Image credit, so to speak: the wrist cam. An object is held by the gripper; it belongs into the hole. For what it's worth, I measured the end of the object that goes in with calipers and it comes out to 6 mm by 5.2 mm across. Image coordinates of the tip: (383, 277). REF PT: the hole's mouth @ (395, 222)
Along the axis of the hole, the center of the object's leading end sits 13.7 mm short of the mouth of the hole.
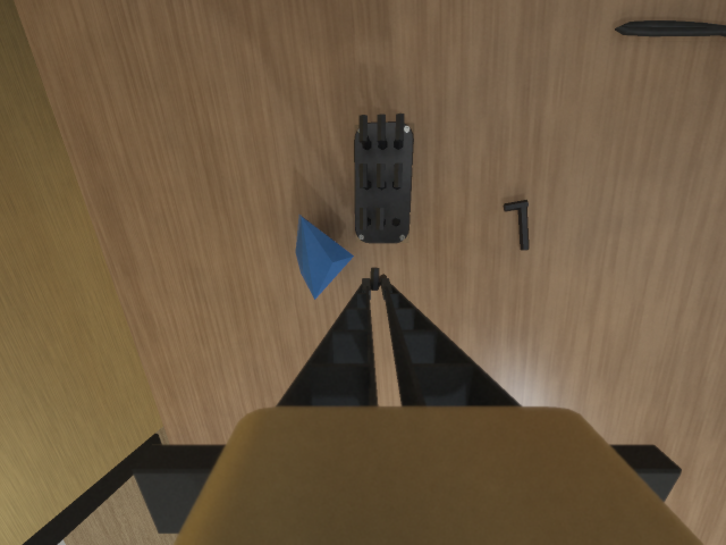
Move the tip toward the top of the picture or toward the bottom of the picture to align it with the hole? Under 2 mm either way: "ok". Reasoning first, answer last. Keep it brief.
Tip at (383, 277), hole at (395, 222)
Gap along the axis ≈ 13.7 mm
Pushed straight in, it lands at (384, 272)
Its miss has a component of 50.9 px toward the bottom of the picture
Scale that way ≈ 1.21 px/mm
Offset = 50.9 / 1.21 = 42.1 mm
Answer: Up
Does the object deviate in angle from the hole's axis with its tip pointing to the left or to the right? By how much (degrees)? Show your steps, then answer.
Tip at (383, 277)
30 mm back along its center line: (375, 284)
If it were straight, that would be at (382, 290)
The difference has a component of 7.0 px to the left
At about 1.48 px/mm, that's 7.0 / 1.48 = 4.7 mm
Its tail end leans asin(4.7 / 30) = 9° that way, so its tip points to the right
Answer: 9° right
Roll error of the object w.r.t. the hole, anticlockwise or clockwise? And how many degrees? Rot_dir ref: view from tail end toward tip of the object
Unclear from this view: somewhere between 11° clockwise and 24° anticlockwise. A closer look or another angle would help.
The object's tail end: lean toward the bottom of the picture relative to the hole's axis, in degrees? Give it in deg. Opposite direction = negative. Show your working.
Tip at (383, 277)
30 mm back along its center line: (375, 284)
If it were straight, that would be at (382, 290)
The difference has a component of 5.6 px toward the top of the picture
At about 1.4 px/mm, that's 5.6 / 1.4 = 4.0 mm
Its tail end leans asin(4.0 / 30) = 8° that way, so its tip points toward the bottom of the picture
Answer: -8
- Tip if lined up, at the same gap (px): (396, 223)
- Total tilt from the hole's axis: 12°
